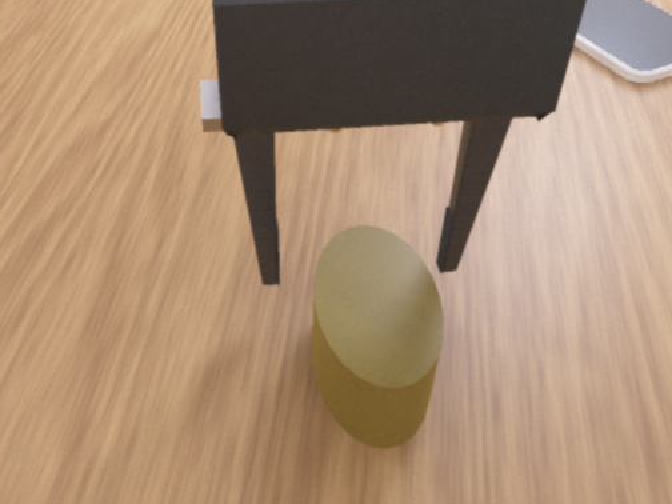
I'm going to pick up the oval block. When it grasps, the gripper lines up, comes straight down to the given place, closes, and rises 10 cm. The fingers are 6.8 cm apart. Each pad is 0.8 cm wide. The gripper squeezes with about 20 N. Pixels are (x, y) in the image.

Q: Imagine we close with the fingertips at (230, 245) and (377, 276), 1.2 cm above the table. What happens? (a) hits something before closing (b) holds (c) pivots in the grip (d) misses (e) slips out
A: a
